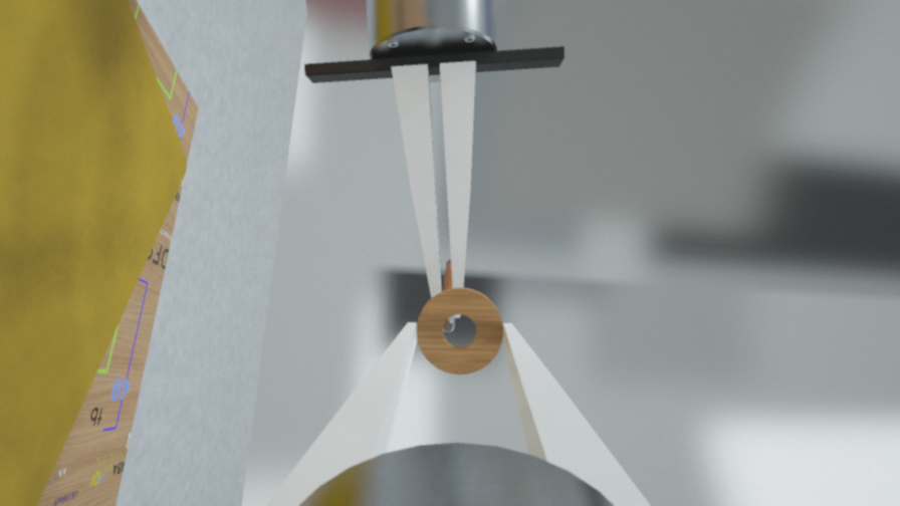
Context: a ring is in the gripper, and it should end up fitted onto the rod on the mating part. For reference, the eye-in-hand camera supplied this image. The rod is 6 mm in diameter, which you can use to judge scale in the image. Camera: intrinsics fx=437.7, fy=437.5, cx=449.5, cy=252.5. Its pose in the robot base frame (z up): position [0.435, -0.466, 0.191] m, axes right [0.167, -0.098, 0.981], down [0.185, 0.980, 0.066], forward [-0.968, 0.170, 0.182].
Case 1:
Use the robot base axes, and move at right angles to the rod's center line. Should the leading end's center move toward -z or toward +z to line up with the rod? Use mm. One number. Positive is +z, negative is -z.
-5
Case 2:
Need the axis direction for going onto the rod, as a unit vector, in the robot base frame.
[-0.98, 0.00, 0.18]
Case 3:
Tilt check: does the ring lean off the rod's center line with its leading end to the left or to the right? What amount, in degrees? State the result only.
right, 0.7°
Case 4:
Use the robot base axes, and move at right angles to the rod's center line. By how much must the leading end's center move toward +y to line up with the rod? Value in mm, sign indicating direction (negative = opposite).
1
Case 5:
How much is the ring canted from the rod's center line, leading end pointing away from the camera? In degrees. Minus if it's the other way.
7.0
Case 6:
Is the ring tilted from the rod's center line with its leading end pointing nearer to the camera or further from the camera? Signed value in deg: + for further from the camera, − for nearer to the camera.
7.0
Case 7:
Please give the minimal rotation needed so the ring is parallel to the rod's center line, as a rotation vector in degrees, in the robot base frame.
[1, -1, 7]
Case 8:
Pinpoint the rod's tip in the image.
(447, 326)
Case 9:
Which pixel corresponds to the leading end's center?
(459, 329)
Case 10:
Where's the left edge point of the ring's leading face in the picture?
(417, 328)
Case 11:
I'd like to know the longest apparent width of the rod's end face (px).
10 px
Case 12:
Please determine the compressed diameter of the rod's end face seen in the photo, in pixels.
10 px
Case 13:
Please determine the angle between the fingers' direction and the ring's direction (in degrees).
7.4°
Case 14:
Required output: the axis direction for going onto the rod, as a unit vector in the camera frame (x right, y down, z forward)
[0.01, -0.17, 0.99]
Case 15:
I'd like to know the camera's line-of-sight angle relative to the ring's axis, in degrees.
12.7°
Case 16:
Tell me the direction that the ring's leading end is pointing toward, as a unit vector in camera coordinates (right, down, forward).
[0.02, -0.05, 1.00]
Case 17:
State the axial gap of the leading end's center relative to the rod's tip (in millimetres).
4 mm
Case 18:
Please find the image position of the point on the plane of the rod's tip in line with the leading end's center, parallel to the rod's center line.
(459, 326)
